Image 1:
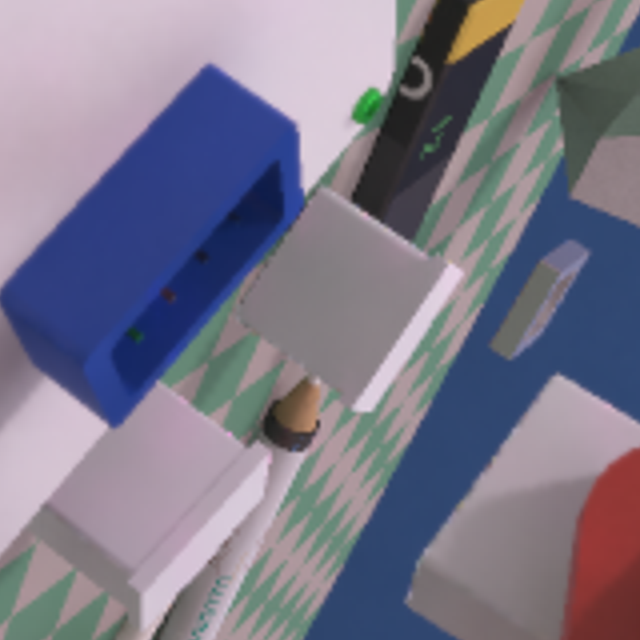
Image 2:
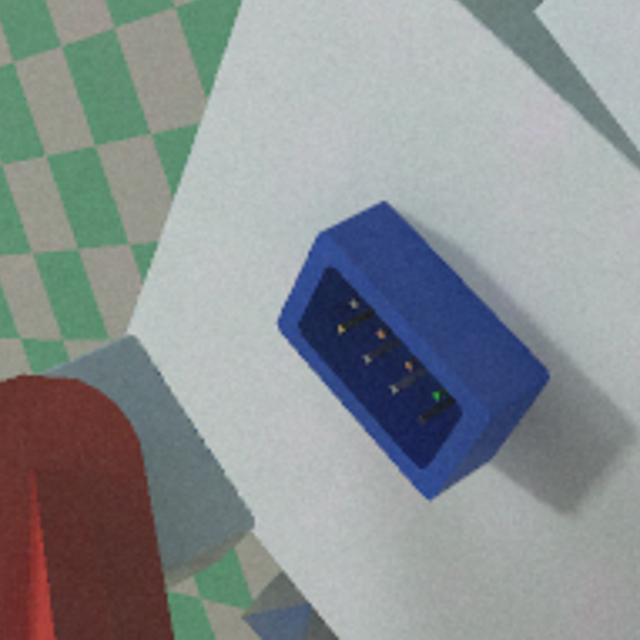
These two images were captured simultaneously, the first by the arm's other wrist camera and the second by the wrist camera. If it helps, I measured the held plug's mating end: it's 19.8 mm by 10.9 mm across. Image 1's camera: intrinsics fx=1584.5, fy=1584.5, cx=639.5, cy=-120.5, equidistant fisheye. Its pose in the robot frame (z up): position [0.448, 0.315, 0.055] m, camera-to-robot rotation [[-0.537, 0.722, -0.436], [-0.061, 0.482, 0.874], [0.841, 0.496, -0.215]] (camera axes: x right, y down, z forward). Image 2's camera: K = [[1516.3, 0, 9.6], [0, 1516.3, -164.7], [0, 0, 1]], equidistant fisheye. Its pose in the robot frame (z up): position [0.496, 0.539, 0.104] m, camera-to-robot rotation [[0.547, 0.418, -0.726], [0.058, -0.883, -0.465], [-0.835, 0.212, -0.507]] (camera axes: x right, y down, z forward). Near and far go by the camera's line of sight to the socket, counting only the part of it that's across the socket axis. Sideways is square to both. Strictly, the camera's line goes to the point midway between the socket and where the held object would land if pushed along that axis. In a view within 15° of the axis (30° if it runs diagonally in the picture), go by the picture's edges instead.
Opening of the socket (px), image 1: (202, 280)
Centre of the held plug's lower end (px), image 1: (480, 488)
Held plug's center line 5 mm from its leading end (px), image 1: (535, 523)
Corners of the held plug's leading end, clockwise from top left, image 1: (558, 367), (534, 426), (402, 607), (417, 560)
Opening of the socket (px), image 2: (376, 368)
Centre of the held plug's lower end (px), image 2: (175, 449)
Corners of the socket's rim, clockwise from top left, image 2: (328, 260), (466, 411), (422, 474), (295, 328)
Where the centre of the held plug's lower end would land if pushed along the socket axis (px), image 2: (392, 330)
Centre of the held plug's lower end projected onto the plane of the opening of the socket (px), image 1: (213, 302)

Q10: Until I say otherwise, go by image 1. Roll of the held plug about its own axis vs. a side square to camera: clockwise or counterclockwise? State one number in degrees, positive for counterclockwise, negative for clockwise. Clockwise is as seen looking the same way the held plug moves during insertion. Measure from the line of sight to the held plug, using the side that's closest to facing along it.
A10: -23.6

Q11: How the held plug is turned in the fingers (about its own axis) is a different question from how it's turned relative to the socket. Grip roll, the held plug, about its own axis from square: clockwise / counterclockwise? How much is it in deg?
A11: 0.0°

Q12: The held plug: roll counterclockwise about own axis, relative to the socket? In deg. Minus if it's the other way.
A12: -9.1

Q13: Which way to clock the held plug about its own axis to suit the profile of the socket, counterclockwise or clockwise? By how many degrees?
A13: Counterclockwise, 9.1°

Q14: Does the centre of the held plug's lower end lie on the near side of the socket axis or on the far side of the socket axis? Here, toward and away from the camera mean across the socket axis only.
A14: Far side

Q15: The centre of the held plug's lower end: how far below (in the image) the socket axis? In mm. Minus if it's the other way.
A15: 0.9

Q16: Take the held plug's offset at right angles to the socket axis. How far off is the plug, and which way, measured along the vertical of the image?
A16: 0.9 mm toward the bottom

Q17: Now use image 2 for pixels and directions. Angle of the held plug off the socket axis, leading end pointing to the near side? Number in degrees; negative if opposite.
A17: 0.9
